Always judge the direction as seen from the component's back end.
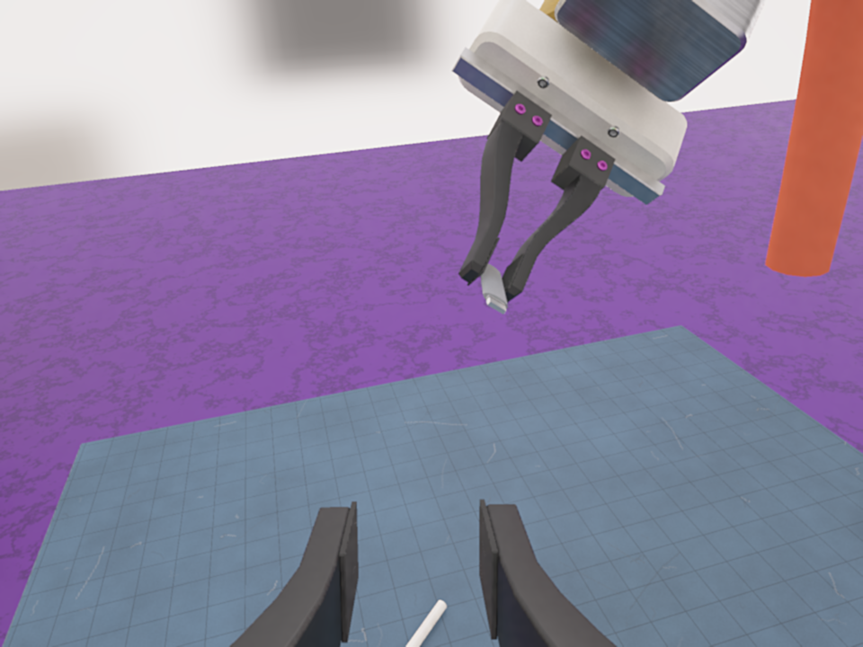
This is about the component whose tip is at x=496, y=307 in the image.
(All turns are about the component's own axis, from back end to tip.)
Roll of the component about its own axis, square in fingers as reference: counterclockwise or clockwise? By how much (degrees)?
0°
